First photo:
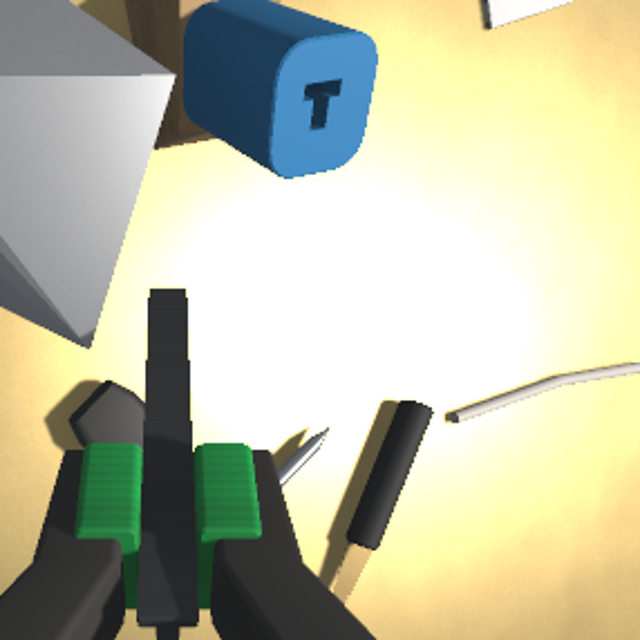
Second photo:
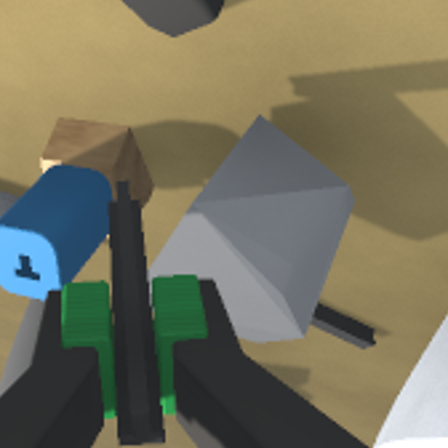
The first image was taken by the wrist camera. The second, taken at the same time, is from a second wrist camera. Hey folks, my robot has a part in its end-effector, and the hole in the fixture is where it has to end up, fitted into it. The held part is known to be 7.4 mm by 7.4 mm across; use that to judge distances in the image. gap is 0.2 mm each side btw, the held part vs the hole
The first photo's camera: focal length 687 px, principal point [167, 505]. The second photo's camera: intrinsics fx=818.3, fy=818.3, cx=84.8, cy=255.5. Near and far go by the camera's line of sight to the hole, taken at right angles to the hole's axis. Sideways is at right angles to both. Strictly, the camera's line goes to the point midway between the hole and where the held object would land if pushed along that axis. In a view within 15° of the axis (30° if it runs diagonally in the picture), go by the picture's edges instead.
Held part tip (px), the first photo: [167, 303]
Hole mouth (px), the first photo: [320, 106]
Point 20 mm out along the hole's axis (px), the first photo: [391, 139]
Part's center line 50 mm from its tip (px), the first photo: [167, 485]
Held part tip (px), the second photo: [123, 194]
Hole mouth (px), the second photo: [25, 267]
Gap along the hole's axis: 2.5 mm
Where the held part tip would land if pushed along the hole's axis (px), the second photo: [127, 188]
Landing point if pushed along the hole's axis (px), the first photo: [162, 297]
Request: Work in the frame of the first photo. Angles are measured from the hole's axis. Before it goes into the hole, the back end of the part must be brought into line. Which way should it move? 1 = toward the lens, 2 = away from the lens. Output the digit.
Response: 2
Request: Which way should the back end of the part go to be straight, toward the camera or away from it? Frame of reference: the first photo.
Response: Away from the camera, by 20°.
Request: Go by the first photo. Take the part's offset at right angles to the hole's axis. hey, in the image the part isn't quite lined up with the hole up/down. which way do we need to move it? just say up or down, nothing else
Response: up
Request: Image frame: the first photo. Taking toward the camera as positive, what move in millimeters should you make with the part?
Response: -7.2 mm
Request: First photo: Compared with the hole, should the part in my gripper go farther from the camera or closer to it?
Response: It should go farther from the camera.
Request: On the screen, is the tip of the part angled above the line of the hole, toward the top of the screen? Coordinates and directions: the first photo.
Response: Yes
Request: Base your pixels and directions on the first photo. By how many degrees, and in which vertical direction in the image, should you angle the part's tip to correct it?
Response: 17° down
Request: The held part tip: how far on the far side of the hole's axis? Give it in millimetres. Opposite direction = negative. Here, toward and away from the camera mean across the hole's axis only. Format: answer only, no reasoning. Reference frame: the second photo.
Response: -43.8
